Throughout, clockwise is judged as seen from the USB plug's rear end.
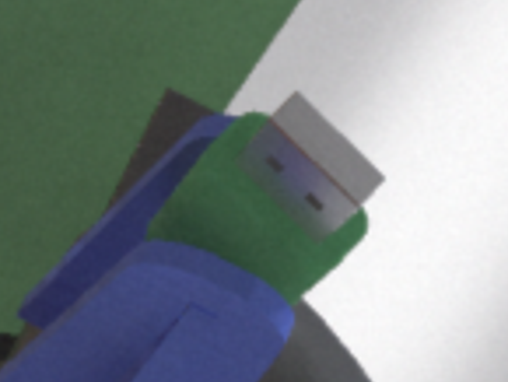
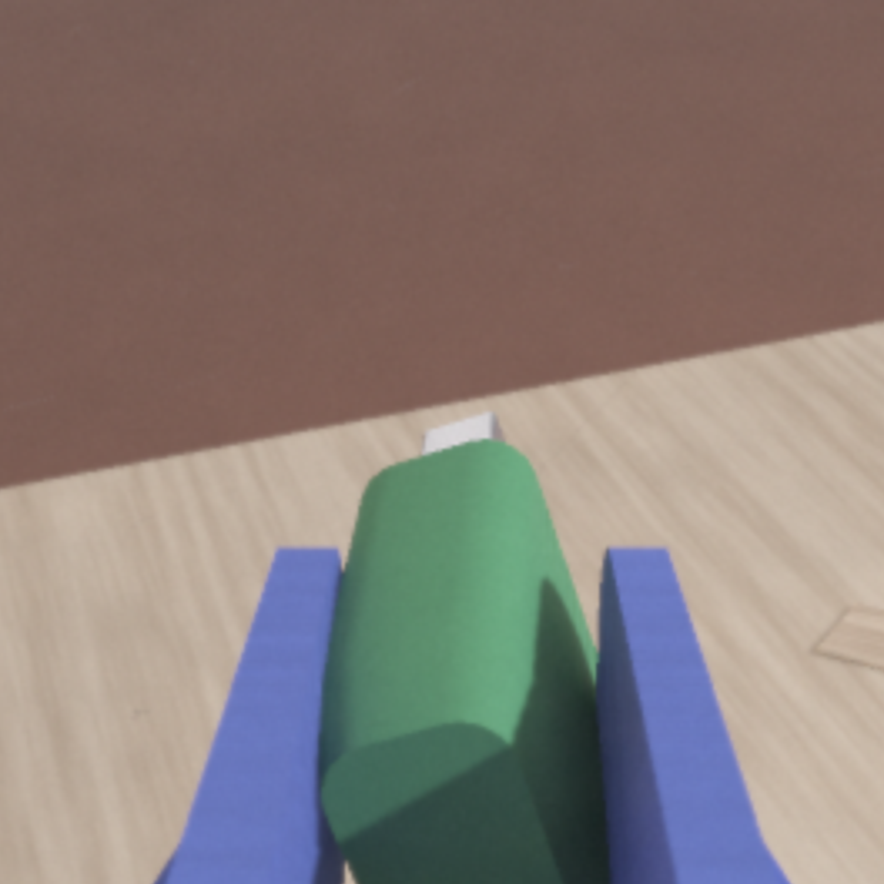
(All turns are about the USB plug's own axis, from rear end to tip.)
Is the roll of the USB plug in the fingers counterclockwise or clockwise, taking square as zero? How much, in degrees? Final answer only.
Counterclockwise, 18°
